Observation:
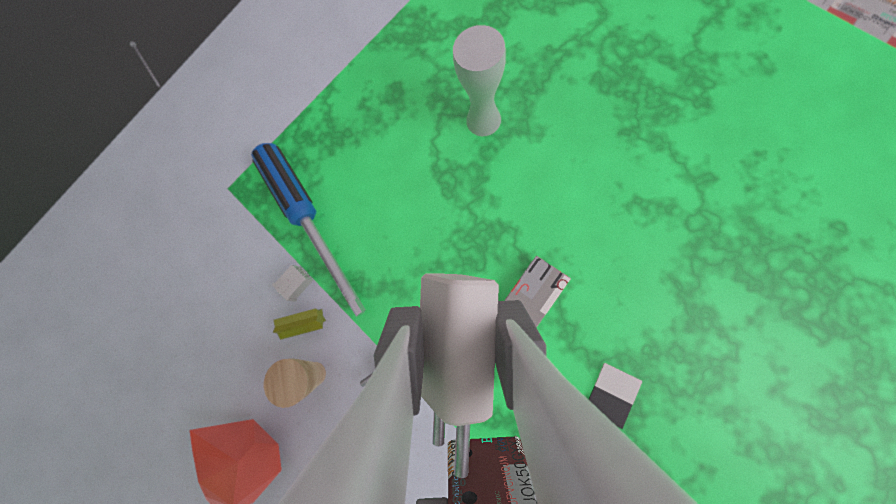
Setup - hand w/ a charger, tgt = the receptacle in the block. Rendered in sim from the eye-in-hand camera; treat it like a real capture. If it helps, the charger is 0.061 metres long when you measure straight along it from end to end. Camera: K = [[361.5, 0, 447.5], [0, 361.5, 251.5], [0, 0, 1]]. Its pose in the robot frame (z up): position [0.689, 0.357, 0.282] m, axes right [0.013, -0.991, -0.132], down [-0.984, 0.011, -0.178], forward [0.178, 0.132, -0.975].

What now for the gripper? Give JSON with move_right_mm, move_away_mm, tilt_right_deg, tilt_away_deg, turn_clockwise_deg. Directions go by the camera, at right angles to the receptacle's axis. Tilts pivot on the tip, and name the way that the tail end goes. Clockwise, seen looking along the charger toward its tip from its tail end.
{"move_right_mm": 5.9, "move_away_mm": -2.0, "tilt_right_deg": -6, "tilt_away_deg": -10, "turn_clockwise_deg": 23}
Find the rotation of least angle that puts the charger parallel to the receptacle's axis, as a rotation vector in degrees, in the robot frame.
[-1, -11, 4]
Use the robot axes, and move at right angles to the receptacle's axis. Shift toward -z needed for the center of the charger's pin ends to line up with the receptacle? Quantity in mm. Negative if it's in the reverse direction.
-1
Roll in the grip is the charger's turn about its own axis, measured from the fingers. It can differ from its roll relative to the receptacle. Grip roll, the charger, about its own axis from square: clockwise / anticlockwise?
Anticlockwise
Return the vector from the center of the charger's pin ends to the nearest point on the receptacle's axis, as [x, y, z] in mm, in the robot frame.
[-0.3, -6.1, 1.1]
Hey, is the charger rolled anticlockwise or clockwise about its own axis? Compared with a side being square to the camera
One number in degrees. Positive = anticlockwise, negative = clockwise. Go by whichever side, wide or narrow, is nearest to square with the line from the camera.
25.1
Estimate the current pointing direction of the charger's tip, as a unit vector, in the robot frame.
[-0.98, 0.06, -0.17]
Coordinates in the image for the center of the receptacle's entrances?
[467, 473]
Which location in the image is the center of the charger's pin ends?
[448, 458]
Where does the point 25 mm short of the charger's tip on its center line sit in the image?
[452, 383]
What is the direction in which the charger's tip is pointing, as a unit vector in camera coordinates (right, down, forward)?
[-0.05, 1.00, 0.00]
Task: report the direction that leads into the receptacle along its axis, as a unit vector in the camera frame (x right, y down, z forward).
[0.05, 0.98, 0.18]
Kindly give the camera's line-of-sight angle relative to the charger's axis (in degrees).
60.5
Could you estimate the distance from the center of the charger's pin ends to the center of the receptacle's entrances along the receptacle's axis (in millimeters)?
4
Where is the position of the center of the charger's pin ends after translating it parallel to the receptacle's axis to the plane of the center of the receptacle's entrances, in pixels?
[449, 470]
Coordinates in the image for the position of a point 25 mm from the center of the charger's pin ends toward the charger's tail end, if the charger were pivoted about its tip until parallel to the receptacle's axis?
[444, 390]
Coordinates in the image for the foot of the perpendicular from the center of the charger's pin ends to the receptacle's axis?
[466, 462]
